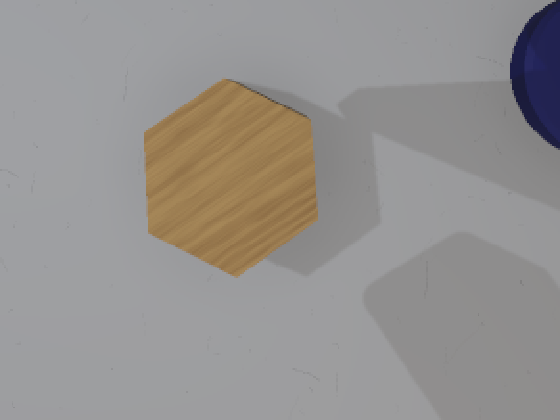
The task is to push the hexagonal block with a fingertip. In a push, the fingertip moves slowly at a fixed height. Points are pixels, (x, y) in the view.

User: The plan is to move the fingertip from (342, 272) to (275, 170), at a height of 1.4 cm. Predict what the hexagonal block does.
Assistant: It slides, and turns counterclockwise by about 15° (seen from above).
